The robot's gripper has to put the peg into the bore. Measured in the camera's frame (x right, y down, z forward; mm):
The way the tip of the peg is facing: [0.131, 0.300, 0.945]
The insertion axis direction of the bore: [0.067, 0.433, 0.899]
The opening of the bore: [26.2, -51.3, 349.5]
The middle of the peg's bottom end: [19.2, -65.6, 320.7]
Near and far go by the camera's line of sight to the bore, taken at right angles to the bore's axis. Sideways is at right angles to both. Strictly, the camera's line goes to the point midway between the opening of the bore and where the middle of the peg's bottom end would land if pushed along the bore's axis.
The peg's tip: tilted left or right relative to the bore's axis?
Right
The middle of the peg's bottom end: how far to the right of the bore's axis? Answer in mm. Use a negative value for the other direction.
-4.8
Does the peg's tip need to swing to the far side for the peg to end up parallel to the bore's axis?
No
